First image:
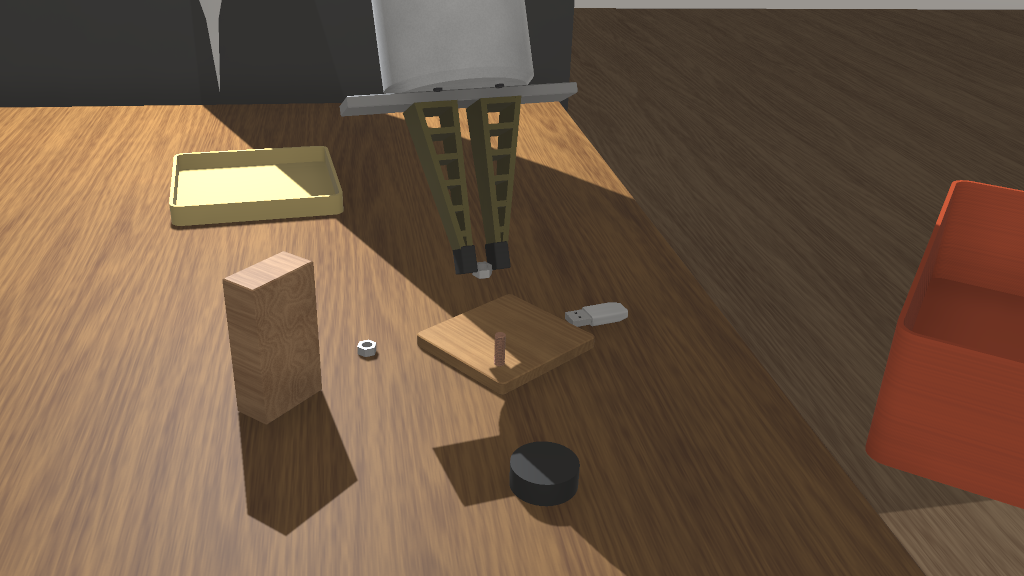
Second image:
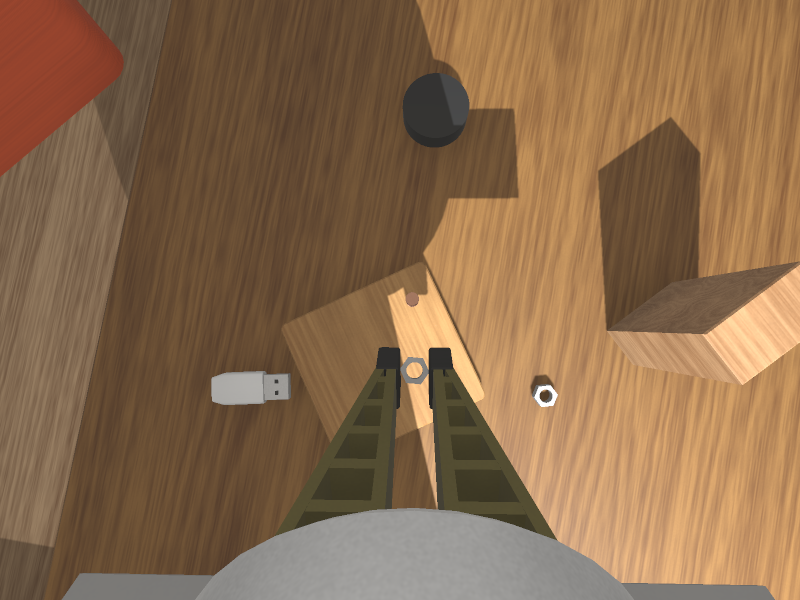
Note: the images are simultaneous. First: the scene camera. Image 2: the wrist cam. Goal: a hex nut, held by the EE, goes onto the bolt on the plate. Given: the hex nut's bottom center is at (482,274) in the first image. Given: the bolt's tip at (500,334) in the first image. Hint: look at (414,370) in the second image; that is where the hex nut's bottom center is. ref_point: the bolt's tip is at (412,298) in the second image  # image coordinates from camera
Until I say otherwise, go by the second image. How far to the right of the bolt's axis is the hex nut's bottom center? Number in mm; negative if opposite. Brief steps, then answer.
Bottom at (414,370), bolt at (412,298)
Gap along the axis ≈ 22.3 mm
Pushed straight on, it lands at (414,364)
Its miss has a component of 2.1 px to the right
Scale that way ≈ 2.31 px/mm
Offset = 2.1 / 2.31 = 0.9 mm
So: 0.9
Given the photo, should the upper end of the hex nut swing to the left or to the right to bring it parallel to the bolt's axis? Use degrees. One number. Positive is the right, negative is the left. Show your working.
Bottom at (414,370)
10 mm back along its center line: (414,371)
If it were straight, that would be at (414,372)
The difference has a component of 0.5 px to the right
At about 2.76 px/mm, that's 0.5 / 2.76 = 0.2 mm
Its upper end leans asin(0.2 / 10) = 1° that way, so its bottom points to the left
So: -1
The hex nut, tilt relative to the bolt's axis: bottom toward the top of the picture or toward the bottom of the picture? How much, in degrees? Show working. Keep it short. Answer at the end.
Bottom at (414,370)
10 mm back along its center line: (414,371)
If it were straight, that would be at (414,372)
The difference has a component of 1.5 px toward the top of the picture
At about 2.78 px/mm, that's 1.5 / 2.78 = 0.5 mm
Its upper end leans asin(0.5 / 10) = 3° that way, so its bottom points toward the bottom of the picture
So: 3 degrees down
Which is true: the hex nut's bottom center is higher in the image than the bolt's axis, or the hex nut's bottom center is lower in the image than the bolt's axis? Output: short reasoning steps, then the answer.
Bottom at (414,370), bolt at (412,298)
Gap along the axis ≈ 22.3 mm
Pushed straight on, it lands at (414,364)
Its miss has a component of 66.1 px toward the bottom of the picture
Scale that way ≈ 2.31 px/mm
Offset = 66.1 / 2.31 = 28.6 mm
So: Lower
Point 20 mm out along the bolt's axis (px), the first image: (501,301)
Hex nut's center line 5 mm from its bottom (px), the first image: (482,266)
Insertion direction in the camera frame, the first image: [-0.04, 0.89, 0.46]
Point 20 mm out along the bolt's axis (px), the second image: (412,295)
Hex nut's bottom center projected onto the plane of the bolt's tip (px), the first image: (481,310)
